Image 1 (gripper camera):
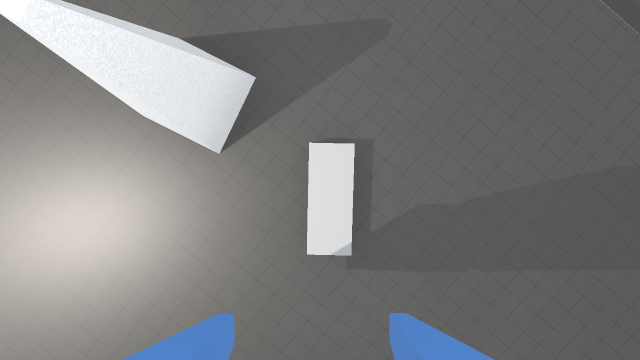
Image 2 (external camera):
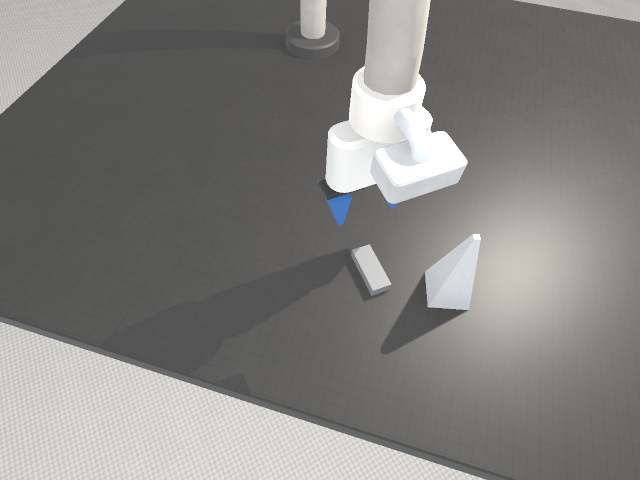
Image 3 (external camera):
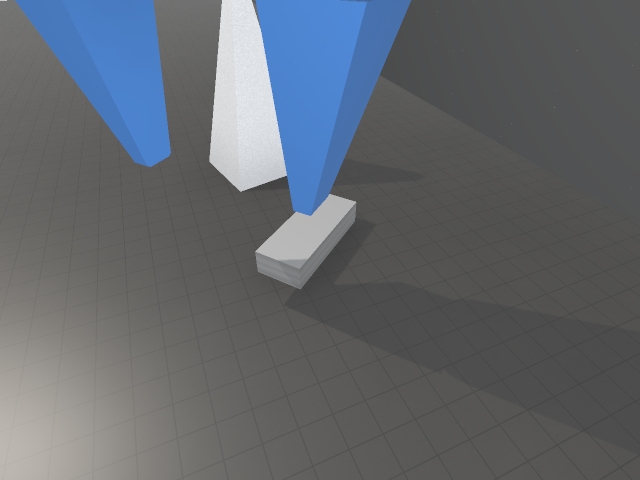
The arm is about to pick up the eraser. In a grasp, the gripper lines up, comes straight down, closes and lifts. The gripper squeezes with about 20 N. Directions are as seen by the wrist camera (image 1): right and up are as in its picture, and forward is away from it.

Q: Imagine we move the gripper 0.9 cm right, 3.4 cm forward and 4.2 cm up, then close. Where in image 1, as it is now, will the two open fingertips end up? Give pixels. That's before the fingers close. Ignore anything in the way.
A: [272, 205] and [393, 204]

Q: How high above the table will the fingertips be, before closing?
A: 1.8 cm

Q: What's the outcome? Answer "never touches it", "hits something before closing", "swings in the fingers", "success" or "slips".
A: never touches it
